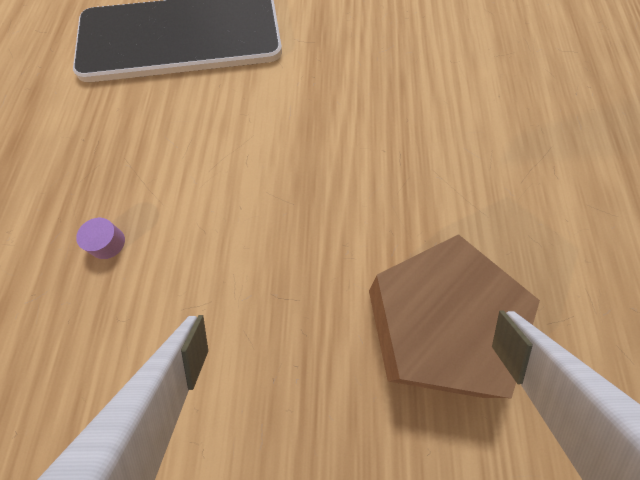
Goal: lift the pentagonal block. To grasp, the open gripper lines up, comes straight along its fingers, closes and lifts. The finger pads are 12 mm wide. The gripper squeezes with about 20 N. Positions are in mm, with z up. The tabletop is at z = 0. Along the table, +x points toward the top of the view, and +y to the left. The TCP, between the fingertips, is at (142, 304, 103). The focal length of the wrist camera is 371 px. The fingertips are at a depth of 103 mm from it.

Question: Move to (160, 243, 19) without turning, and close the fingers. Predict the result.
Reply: It's held firmly, and lifts cleanly.
